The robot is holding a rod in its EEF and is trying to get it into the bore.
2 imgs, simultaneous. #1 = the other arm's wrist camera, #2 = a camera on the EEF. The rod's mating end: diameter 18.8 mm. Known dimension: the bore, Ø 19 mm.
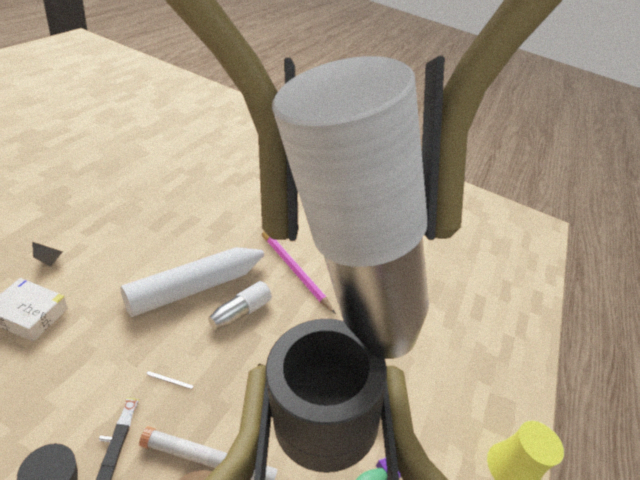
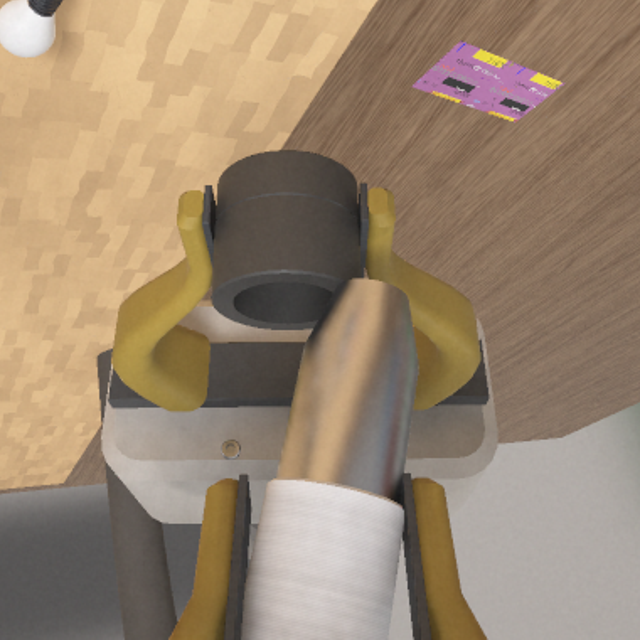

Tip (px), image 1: (390, 335)
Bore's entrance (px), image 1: (326, 365)
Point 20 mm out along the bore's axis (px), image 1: (325, 306)
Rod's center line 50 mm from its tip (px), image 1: (353, 147)
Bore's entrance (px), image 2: (286, 304)
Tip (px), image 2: (372, 295)
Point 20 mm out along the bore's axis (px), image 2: (285, 416)
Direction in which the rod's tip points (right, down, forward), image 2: [0.20, -0.87, 0.45]
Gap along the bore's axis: 1.4 mm
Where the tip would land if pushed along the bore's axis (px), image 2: (371, 287)
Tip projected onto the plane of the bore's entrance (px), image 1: (389, 339)
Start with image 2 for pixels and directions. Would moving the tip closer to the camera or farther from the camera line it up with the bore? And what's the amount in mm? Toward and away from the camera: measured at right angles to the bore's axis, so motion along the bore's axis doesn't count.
Farther, 6.6 mm
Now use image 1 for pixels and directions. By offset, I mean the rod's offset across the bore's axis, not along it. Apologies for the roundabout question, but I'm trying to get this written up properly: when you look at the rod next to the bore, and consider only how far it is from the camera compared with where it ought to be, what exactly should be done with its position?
Move it closer to the camera
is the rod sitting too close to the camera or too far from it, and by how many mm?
too far from the camera, 8.6 mm
